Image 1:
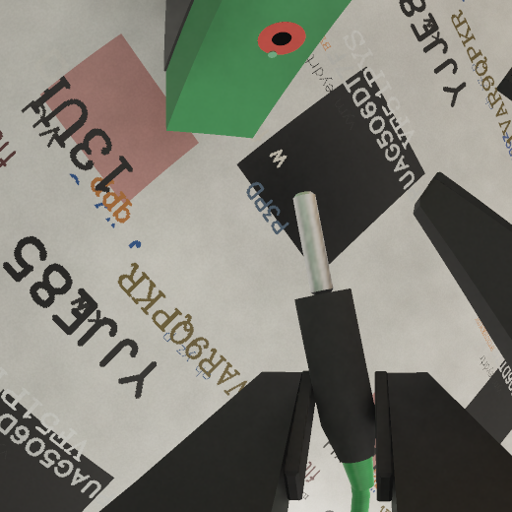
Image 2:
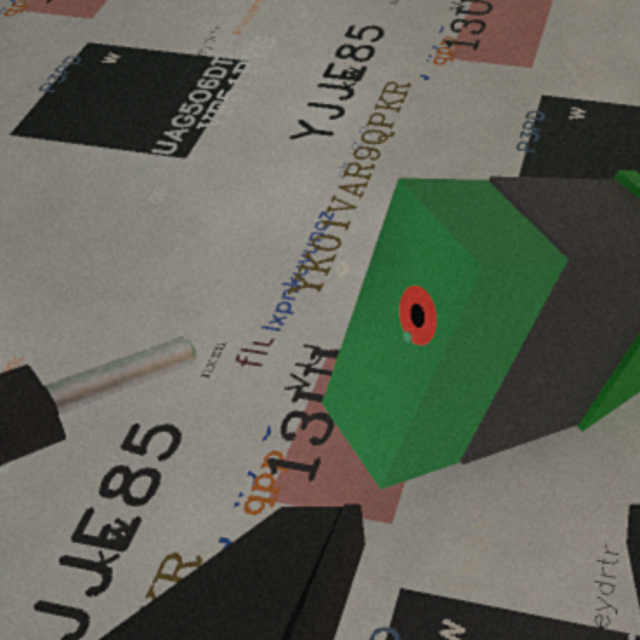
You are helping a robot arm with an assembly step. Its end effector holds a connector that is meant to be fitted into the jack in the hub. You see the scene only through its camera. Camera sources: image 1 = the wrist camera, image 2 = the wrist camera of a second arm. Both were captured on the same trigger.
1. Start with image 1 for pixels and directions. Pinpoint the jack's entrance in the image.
[281, 38]

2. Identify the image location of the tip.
[303, 193]

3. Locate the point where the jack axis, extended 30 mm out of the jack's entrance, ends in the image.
[302, 154]

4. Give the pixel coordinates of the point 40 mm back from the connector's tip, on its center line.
[348, 416]

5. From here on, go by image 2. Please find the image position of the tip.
[191, 348]

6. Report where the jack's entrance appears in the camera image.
[417, 315]

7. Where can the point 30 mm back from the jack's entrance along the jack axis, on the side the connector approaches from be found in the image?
[249, 339]

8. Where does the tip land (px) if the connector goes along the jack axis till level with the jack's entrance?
[414, 316]

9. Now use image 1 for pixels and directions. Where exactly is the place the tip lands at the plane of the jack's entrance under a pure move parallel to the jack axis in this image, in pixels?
[277, 40]

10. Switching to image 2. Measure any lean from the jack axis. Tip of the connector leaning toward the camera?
Yes

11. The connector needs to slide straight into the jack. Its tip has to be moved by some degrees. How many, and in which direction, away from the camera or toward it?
3 degrees, away from the camera.

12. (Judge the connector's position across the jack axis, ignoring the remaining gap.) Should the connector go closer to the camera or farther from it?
Closer

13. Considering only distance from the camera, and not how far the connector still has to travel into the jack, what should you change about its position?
Move it closer to the camera

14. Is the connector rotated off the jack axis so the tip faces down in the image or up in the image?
up

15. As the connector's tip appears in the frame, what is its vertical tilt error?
Tip tilted up

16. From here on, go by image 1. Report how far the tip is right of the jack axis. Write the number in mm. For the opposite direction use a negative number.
-1.0

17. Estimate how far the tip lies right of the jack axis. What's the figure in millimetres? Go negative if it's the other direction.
-1.0

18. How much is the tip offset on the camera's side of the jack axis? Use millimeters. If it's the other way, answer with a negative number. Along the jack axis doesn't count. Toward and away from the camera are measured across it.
-0.3
